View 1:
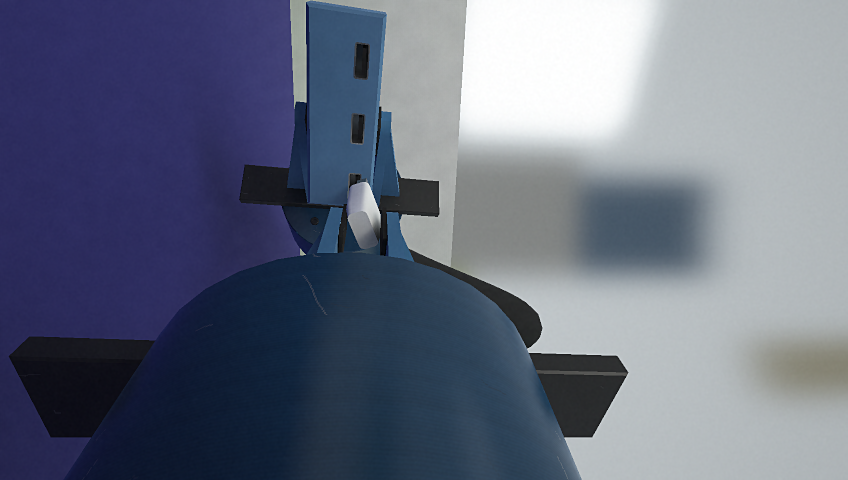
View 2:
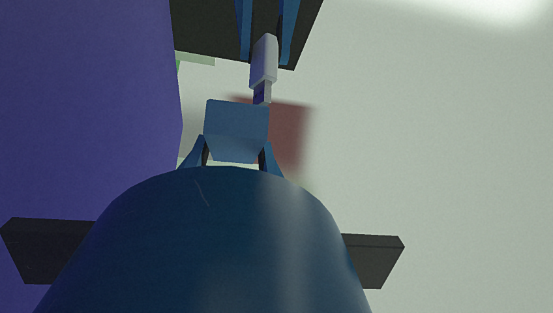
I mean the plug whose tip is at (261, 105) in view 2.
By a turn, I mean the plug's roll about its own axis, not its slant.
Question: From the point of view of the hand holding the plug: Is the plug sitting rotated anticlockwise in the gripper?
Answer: Yes

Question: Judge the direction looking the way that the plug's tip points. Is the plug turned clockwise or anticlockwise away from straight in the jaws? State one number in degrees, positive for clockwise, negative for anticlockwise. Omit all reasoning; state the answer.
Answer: -23
